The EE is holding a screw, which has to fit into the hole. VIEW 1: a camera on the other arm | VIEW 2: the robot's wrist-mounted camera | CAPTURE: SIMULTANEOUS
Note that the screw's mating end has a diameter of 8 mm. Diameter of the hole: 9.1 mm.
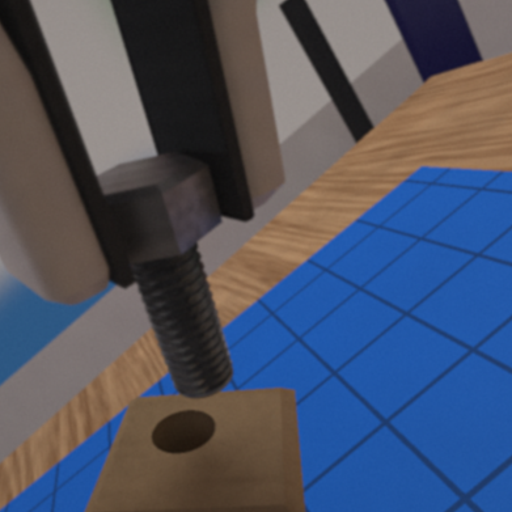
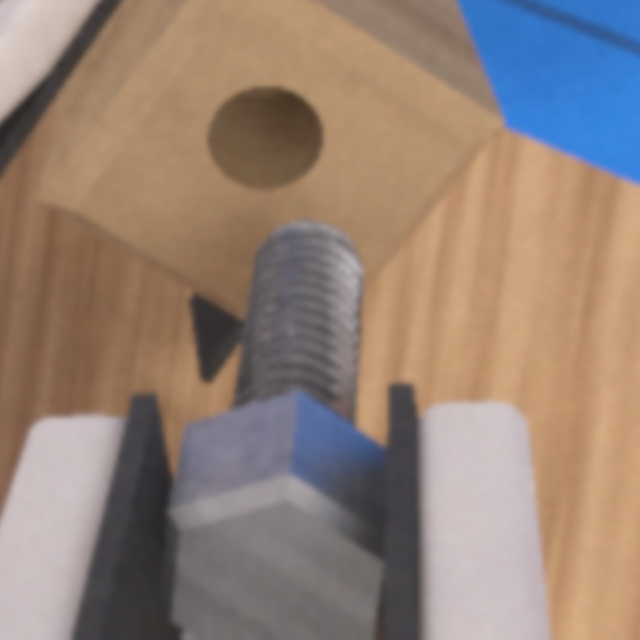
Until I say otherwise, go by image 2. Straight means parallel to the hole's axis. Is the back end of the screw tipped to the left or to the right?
left
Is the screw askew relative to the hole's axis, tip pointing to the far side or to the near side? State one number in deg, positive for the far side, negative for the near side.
-1
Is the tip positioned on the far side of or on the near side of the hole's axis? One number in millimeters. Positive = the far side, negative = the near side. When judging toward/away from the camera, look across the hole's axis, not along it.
5
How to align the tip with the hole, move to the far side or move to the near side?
Near side
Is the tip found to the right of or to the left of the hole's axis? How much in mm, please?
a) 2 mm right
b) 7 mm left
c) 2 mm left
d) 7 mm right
a
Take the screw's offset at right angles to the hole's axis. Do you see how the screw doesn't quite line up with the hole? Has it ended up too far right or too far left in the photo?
It's ended up too far right.
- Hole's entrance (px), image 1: [183, 430]
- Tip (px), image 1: [204, 378]
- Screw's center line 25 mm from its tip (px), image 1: [142, 192]
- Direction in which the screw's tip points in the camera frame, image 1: [0.22, 0.84, 0.50]
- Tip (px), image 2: [309, 264]
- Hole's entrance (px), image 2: [265, 138]
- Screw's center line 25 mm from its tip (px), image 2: [279, 559]
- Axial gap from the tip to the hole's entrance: 10 mm
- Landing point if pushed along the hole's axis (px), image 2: [299, 187]
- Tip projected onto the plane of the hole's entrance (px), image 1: [215, 438]
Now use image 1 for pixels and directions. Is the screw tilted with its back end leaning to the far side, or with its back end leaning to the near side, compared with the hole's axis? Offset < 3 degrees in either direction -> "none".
Near side
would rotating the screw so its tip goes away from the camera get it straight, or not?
no
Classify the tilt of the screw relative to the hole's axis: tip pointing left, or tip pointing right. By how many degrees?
Right, 7 degrees
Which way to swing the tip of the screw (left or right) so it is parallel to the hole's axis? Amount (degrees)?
Left, 7 degrees
